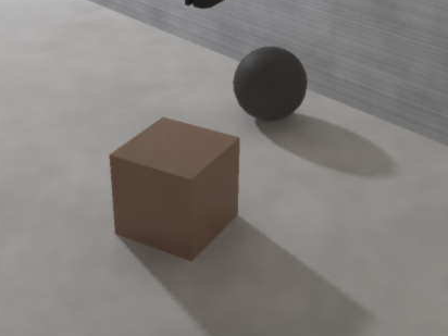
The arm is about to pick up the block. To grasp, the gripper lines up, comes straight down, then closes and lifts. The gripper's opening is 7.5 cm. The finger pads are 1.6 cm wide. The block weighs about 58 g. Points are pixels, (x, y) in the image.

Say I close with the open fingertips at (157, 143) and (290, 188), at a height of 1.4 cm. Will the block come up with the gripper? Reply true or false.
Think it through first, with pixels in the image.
Way in: clear.
Between the pads: nothing. They close 0.5 cm to the side of it.
Answer: false
